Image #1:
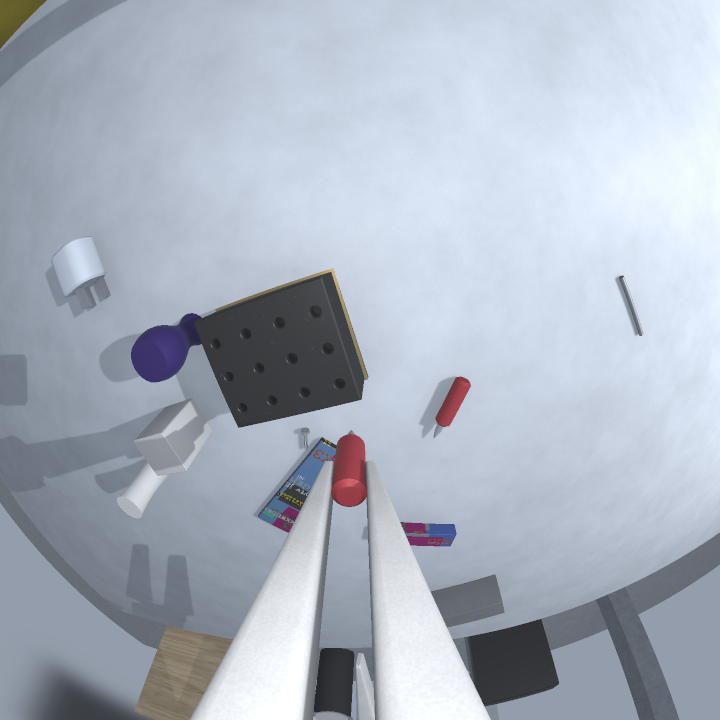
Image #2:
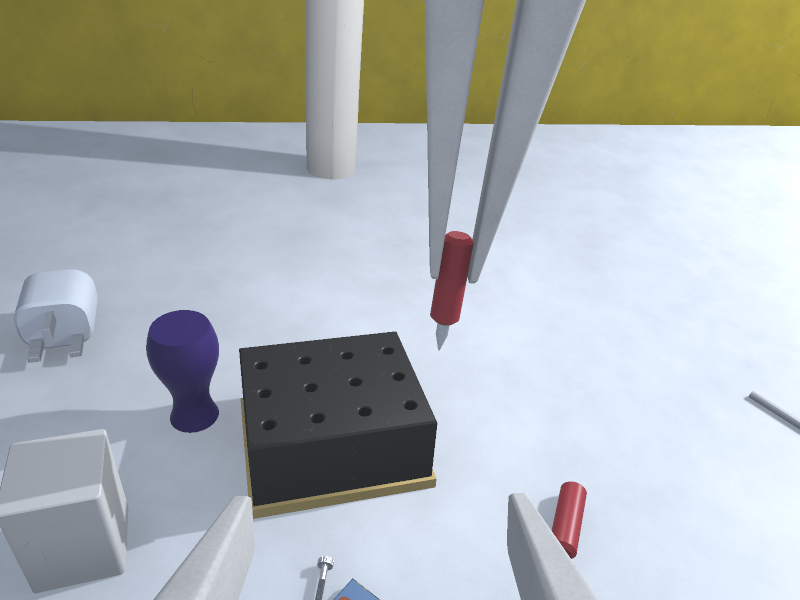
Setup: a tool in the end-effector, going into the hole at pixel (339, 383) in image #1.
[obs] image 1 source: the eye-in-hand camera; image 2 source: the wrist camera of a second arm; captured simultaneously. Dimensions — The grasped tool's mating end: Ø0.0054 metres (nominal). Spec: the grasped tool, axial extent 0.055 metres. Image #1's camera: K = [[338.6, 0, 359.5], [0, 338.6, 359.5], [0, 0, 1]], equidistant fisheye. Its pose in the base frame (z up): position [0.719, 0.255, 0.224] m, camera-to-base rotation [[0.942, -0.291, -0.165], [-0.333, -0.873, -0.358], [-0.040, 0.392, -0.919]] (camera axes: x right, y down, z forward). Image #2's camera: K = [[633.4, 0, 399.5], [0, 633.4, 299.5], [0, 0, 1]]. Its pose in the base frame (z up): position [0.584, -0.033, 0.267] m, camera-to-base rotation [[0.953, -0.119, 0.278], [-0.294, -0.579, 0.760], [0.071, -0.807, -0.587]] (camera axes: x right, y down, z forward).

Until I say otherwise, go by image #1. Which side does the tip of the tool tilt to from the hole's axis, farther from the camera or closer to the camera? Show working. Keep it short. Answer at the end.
If it were straight, the tool would be seen about 31° from end-on
It's seen about 26° from end-on
Its tail end leans 31 - 26 = 5° closer to the camera, so its tip points farther from the camera
Final answer: Farther
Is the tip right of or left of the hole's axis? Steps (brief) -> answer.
Tip at (351, 430), hole at (339, 383)
Gap along the axis ≈ 40.5 mm
Pushed straight in, it lands at (357, 396)
Its miss has a component of 20.1 px right
Scale that way ≈ 1.65 px/mm
Offset = 20.1 / 1.65 = 12.2 mm
Final answer: Right
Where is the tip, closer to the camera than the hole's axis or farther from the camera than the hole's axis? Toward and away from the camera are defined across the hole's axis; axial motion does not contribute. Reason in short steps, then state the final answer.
Image #1: tip at (351, 430), hole at (339, 383)
Image #2: tip at (438, 349), hole at (410, 404)
Let g be the gap along the axis, d the offset away from image #1's camera, and s the offset to the right in image #1
s ≈ 12.2 mm
In image #1 it looks 20.9 mm out along the axis: 0.41 g + 0.91 d - 0.07 s = 20.9
In image #2 it looks 25.3 mm out along the axis: 0.75 g - 0.65 d - 0.12 s = 25.3
Solving: g = 40.6 mm, d = 5.6 mm
Final answer: Farther
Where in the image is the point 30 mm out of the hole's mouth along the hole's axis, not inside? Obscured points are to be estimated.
(332, 406)
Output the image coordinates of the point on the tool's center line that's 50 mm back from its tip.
(349, 488)
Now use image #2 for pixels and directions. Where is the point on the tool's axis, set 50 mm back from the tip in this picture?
(457, 246)
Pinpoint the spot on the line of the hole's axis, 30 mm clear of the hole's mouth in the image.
(414, 356)
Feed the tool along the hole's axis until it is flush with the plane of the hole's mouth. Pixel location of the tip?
(431, 417)
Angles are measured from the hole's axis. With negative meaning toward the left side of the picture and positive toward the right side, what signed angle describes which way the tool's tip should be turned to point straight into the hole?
+4°
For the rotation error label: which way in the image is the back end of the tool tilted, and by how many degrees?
Right, 4°
